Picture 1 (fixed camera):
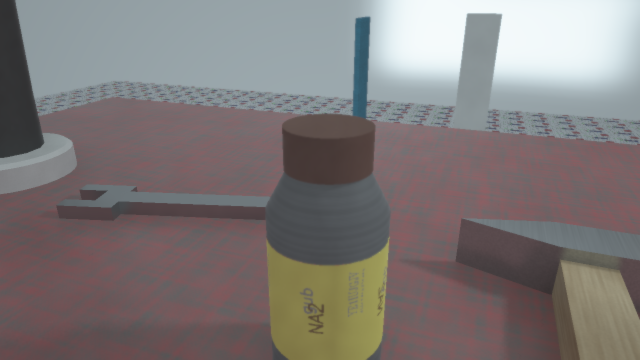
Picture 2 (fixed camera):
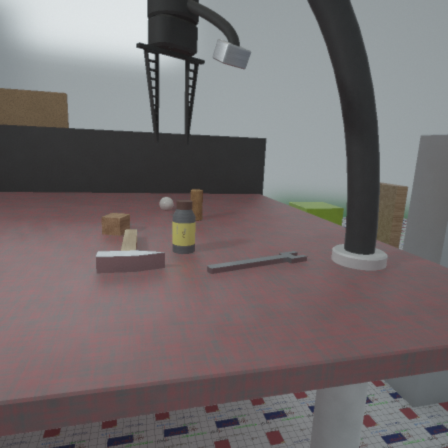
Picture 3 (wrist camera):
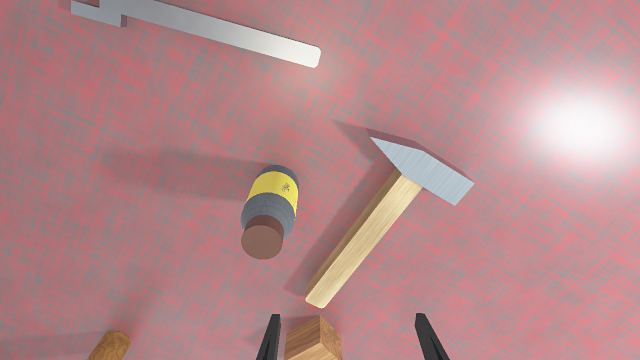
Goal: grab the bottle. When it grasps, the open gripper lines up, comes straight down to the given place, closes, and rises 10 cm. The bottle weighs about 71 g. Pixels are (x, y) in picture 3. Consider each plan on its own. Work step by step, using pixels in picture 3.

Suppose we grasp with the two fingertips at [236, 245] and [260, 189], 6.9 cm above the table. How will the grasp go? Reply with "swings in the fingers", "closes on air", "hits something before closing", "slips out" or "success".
Way in: clear.
The fingers overlap it by 2.2 cm from their tips.
They meet a corner or a slope.
That's too steep for friction to hold.
Answer: slips out

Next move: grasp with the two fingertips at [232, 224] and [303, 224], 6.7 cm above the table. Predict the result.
Way in: clear.
The fingers overlap it by 2.3 cm from their tips.
Width at the pads: 3.5 cm
Once gripped, the pads press on it about 30° from head-on.
Weight: about 71 g
Center of mass: [271, 206], 0.1 cm horizontally from the middle of where it's gripped
The pads can hold that.
Answer: It's held firmly, and lifts cleanly.
